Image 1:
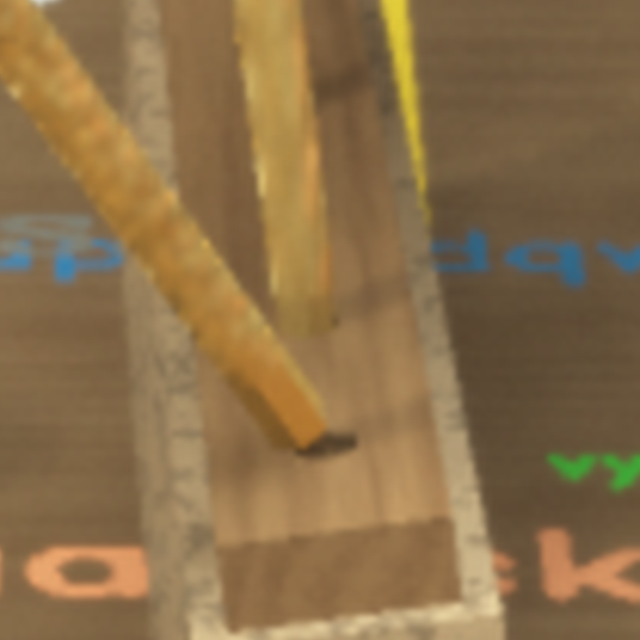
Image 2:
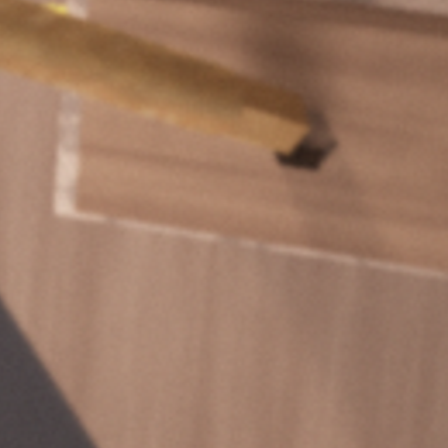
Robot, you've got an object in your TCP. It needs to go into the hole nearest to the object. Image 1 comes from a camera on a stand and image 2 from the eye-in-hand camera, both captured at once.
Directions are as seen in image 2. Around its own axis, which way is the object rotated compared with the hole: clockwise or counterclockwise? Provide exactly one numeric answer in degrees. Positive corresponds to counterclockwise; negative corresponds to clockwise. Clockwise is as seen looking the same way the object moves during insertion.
-2

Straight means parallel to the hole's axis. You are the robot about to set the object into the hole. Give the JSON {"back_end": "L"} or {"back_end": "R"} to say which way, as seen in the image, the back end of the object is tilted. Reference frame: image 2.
{"back_end": "L"}

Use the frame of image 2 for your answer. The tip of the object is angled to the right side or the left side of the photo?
It is angled to the right side.

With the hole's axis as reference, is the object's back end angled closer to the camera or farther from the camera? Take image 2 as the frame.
Closer

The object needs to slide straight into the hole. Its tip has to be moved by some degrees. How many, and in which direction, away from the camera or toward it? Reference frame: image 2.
13 degrees, toward the camera.

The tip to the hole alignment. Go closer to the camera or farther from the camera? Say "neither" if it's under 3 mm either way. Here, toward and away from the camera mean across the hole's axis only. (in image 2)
neither

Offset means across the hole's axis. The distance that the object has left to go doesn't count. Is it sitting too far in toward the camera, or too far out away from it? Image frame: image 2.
Too far in toward the camera
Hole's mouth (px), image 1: (326, 445)
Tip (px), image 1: (300, 426)
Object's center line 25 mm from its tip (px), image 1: (173, 253)
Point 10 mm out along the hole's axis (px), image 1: (312, 332)
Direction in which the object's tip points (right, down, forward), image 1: [0.39, 0.63, 0.67]
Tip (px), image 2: (281, 121)
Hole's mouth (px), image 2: (300, 138)
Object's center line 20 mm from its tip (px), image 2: (141, 75)
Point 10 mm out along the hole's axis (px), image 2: (286, 173)
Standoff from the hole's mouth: 2 mm
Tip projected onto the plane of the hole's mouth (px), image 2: (285, 113)
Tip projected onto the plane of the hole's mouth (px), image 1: (303, 454)

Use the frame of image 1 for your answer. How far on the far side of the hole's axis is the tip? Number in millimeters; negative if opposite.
-1
